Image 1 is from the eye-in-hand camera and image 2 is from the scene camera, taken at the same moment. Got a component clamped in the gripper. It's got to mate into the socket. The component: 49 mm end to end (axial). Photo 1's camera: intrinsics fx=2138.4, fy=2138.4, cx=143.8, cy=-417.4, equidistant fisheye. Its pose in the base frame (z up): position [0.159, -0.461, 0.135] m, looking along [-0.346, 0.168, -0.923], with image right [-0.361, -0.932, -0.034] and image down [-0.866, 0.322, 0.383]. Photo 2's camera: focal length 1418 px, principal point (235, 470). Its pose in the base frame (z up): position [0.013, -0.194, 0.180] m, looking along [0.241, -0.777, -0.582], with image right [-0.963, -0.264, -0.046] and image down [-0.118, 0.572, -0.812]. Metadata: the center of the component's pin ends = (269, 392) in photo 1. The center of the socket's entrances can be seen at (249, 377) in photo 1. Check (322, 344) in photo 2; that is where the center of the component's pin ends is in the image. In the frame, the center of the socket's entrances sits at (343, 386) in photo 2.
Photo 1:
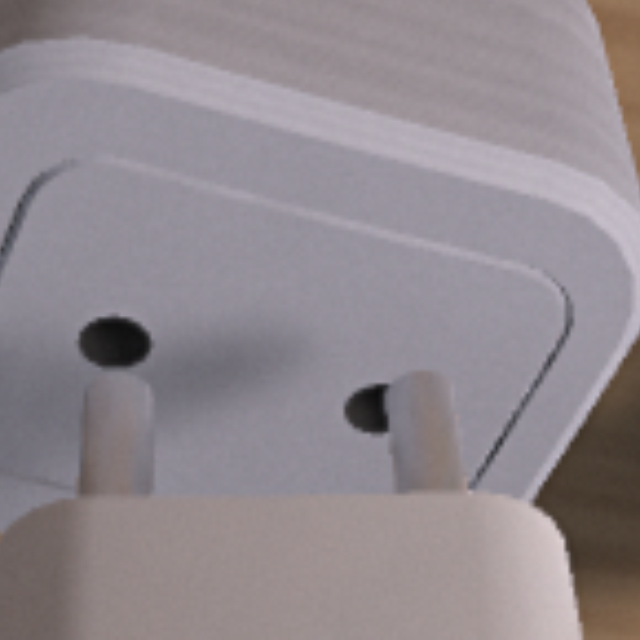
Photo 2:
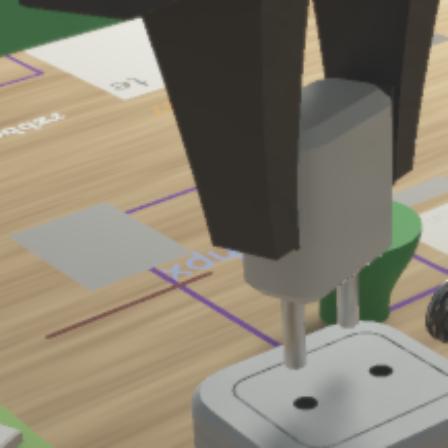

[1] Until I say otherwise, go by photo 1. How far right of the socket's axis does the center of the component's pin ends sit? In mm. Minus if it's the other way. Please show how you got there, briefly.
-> Tip at (269, 392), socket at (249, 377)
Gap along the axis ≈ 7.4 mm
Pushed straight in, it lands at (268, 316)
Its miss has a component of 19.8 px right
Scale that way ≈ 15.04 px/mm
Offset = 19.8 / 15.04 = 1.3 mm
Final answer: 1.3
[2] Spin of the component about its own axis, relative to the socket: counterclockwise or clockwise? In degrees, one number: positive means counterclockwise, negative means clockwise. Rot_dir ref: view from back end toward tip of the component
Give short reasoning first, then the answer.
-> Across its tip, its midline runs from (85, 392) to (452, 389)
Matched to the socket, that would run from (94, 348) to (438, 432)
So it's rolled about 19° counterclockwise
Final answer: 19
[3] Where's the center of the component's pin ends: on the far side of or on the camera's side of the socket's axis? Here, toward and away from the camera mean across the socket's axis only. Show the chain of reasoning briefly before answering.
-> Photo 1: tip at (269, 392), socket at (249, 377)
Photo 2: tip at (322, 344), socket at (343, 386)
Let g be the gap along the axis, d the offset away from photo 1's camera, and s the offset to the right in photo 1
s ≈ 1.3 mm
In photo 1 it looks 1.0 mm out along the axis: 0.69 g + 0.72 d = 1.0
In photo 2 it looks 8.4 mm out along the axis: 0.84 g - 0.27 d + 0.46 s = 8.4
Solving: g = 7.4 mm, d = -5.7 mm
Final answer: Camera's side
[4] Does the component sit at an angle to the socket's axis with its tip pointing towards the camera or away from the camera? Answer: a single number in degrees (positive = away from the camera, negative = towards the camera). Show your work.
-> Tip at (269, 392)
20 mm back along its center line: (279, 625)
If it were straight, that would be at (273, 633)
The difference has a component of 7.8 px towards the camera
At about 10.95 px/mm, that's 7.8 / 10.95 = 0.7 mm
Its back end leans asin(0.7 / 20) = 2° that way, so its tip points away from the camera
Final answer: 2
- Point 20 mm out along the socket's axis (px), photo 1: (250, 599)
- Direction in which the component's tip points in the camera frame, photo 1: [0.02, -0.35, 0.94]
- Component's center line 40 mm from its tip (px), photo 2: (315, 152)
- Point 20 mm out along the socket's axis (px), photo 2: (343, 298)
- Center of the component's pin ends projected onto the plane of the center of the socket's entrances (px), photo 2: (322, 376)
